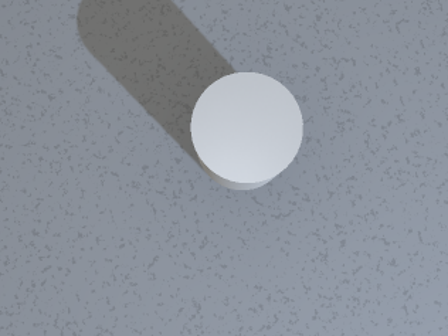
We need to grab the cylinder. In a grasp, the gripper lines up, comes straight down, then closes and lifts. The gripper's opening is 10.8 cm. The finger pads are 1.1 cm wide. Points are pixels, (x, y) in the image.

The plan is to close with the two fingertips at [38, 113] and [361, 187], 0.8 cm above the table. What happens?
It's held firmly, and lifts cleanly.
